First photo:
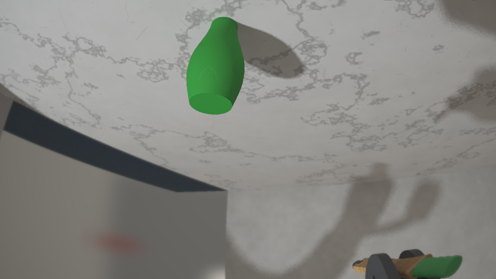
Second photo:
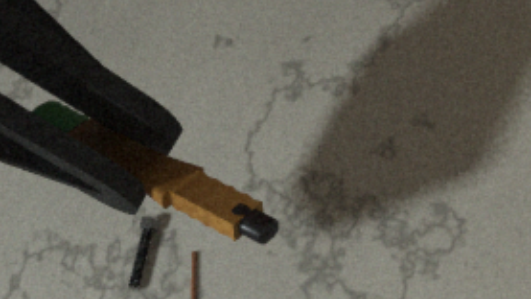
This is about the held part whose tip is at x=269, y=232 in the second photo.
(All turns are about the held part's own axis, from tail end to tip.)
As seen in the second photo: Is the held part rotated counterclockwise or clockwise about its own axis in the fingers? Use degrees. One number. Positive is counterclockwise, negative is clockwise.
-29.5

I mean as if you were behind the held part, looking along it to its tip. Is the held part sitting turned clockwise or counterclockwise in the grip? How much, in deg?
Counterclockwise, 29.5°

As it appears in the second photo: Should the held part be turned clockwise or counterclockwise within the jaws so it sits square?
Counterclockwise

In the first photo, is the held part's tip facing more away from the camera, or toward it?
Away

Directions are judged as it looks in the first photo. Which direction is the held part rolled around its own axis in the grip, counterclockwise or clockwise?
Counterclockwise
